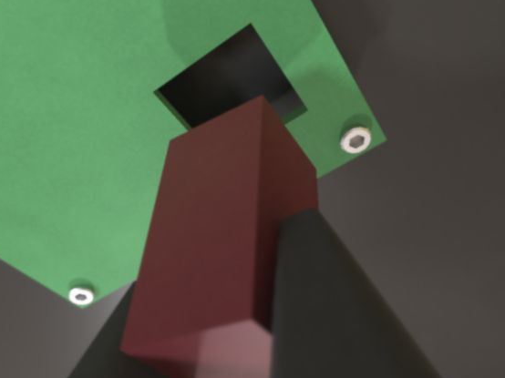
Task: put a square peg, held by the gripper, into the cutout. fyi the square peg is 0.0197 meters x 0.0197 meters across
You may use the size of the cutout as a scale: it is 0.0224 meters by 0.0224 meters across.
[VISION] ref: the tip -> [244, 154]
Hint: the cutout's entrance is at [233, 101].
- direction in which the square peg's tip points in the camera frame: [0.09, -0.75, 0.65]

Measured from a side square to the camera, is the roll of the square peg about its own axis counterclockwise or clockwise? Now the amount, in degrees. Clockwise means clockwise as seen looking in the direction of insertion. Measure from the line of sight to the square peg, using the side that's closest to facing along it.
36° counterclockwise

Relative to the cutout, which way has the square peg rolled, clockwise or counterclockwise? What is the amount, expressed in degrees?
0°

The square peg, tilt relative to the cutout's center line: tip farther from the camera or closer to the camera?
closer
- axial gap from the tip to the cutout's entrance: 12.1 mm
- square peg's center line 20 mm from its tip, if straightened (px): [261, 231]

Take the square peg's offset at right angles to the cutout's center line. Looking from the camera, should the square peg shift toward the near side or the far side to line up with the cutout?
Near side

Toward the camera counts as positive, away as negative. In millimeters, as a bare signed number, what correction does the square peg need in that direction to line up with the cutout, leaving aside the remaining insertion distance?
4.3
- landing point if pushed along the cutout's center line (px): [236, 119]

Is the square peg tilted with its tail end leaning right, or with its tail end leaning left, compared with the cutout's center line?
left

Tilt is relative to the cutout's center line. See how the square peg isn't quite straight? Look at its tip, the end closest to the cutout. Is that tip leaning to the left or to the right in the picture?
Right
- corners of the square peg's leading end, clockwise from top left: [169, 140], [262, 94], [316, 169], [229, 201]
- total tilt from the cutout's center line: 13°
